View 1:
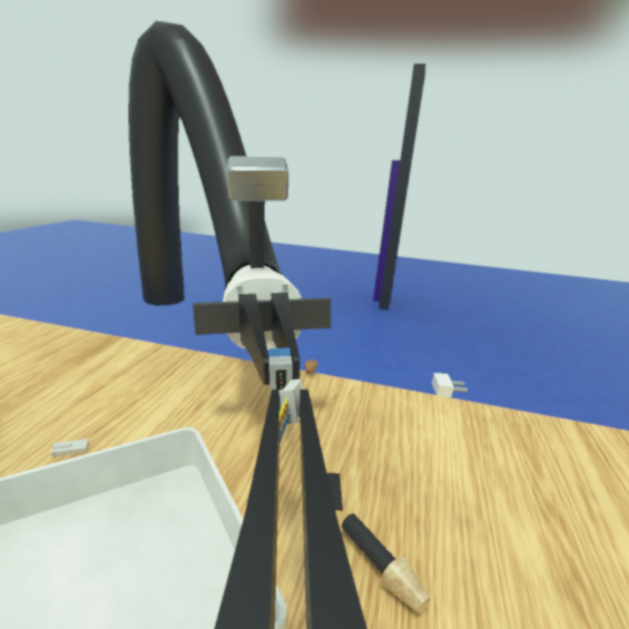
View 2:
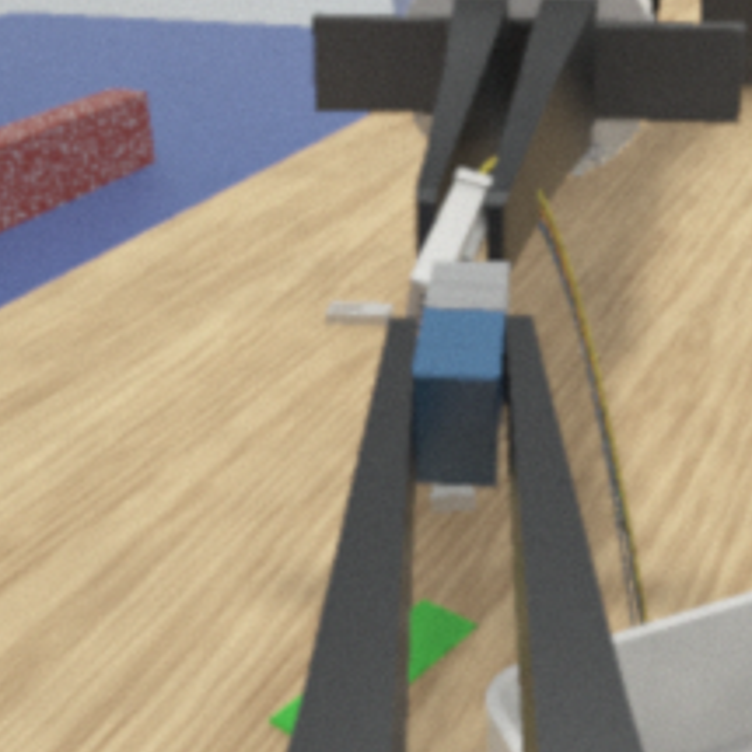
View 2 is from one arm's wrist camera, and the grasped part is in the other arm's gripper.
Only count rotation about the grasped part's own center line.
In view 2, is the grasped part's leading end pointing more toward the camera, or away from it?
toward
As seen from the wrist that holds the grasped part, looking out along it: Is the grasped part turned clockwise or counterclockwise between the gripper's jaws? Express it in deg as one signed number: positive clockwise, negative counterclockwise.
-10
